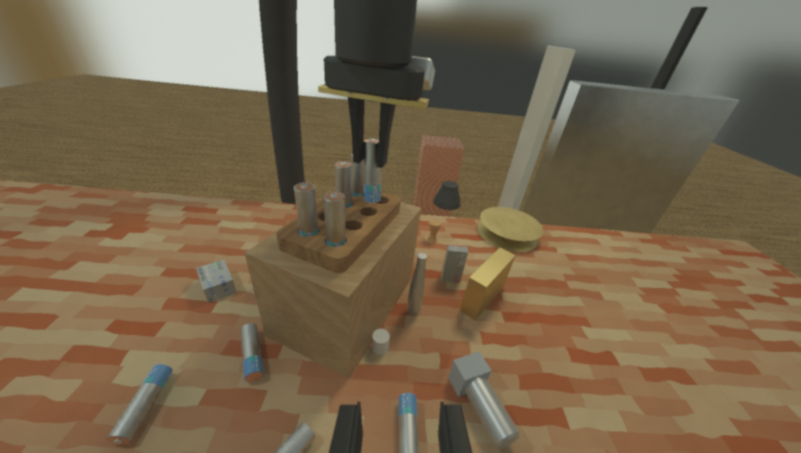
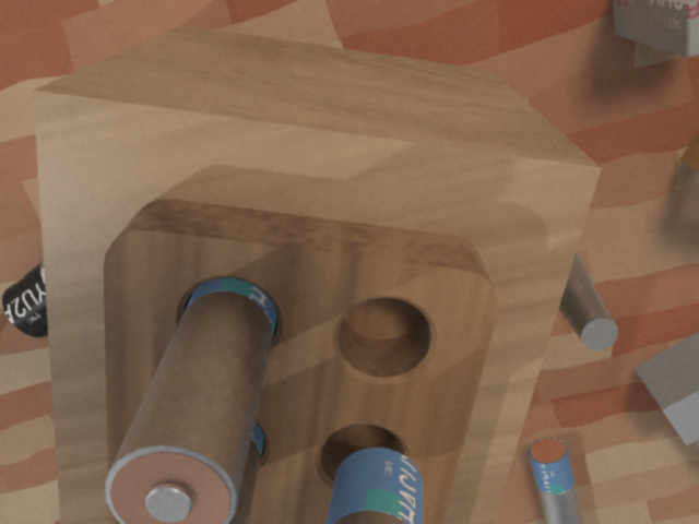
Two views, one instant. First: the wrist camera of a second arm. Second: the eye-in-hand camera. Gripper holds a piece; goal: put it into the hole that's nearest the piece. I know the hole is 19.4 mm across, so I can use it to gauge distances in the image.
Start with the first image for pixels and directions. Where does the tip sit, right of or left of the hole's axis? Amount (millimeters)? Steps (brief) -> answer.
Tip at [372, 200], hole at [368, 211]
Gap along the axis ≈ 12.6 mm
Pushed straight in, it lands at [372, 209]
Its miss has a component of 4.1 px right
Scale that way ≈ 0.88 px/mm
Offset = 4.1 / 0.88 = 4.7 mm
Answer: 4.7 mm right

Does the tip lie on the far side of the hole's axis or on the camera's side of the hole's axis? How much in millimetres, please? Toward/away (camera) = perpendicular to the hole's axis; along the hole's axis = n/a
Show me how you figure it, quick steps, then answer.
The first image: tip at [372, 200], hole at [368, 211]
The second image: tip at [378, 484], hole at [362, 461]
Let g be the gap along the axis, d the offset away from the first image's camera, and s the offset to the right in the first image
s ≈ 4.6 mm
In the first image it looks 12.6 mm out along the axis: 0.85 g + 0.52 d = 12.6
In the second image it looks 4.7 mm out along the axis: 0.66 g - 0.71 d - 0.24 s = 4.7
Solving: g = 12.6 mm, d = 3.6 mm
Answer: 3.6 mm to the far side

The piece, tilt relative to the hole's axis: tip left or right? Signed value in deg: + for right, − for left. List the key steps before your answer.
Tip at [372, 200]
50 mm back along its center line: [372, 155]
If it were straight, that would be at [374, 157]
The difference has a component of 2.3 px left
At about 0.96 px/mm, that's 2.3 / 0.96 = 2.4 mm
Its rear end leans asin(2.4 / 50) = 3° that way, so its tip points right
Answer: 3

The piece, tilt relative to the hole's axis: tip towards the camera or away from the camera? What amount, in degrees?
9° towards
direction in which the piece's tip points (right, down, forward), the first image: [-0.03, 0.90, 0.43]
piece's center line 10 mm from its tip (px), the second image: [375, 516]
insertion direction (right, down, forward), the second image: [0.00, -0.42, 0.91]
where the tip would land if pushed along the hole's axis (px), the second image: [377, 444]

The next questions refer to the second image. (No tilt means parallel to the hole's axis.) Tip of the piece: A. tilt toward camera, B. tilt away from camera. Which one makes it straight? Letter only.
A

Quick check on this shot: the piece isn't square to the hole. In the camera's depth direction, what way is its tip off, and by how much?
Away from the camera, 7°
